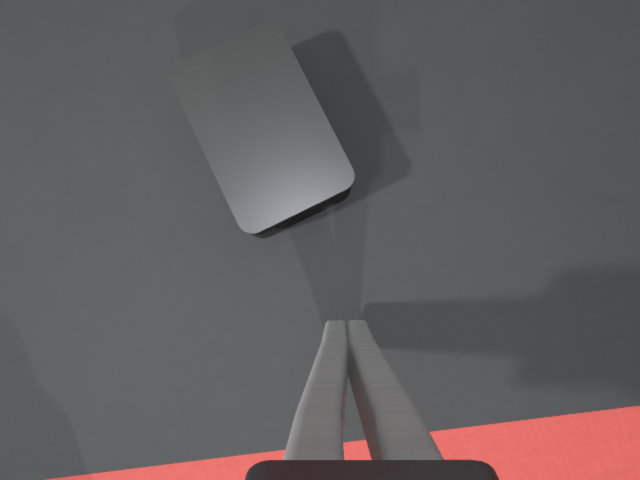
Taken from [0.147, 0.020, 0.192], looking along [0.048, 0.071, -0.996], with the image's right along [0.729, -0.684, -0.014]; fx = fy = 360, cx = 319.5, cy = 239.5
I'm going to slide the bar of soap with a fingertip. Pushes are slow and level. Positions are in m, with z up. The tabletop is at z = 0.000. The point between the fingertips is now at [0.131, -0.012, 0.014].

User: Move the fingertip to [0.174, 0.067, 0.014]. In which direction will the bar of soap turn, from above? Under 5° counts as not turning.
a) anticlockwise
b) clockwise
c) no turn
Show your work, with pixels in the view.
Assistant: The push goes from [346, 340] to [299, 166].
In the view, it goes mostly up.
The center of mass is at [265, 135].
The push's line passes right of the center of mass.
Pushing up, right of the center of mass, turns it counterclockwise.
Answer: a
